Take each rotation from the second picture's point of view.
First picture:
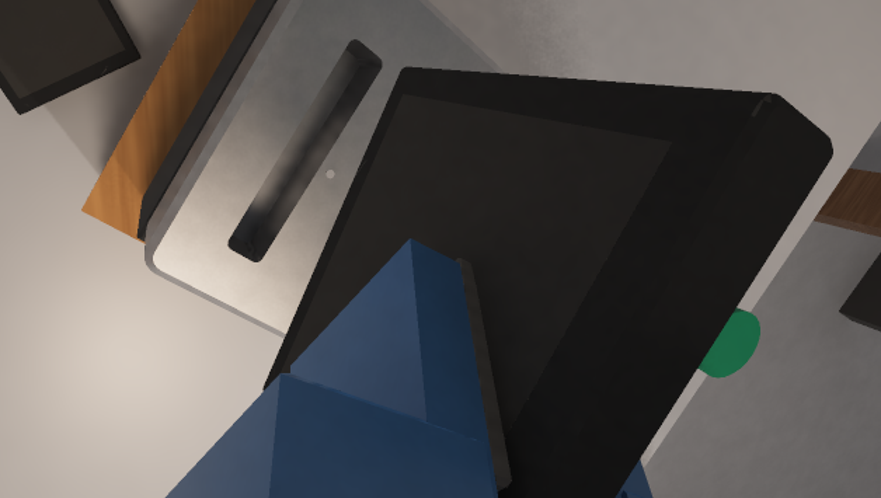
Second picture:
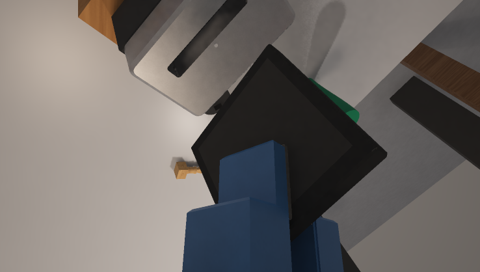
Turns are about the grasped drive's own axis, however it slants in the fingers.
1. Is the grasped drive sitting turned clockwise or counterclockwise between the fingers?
Counterclockwise

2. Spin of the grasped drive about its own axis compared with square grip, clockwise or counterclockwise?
Counterclockwise
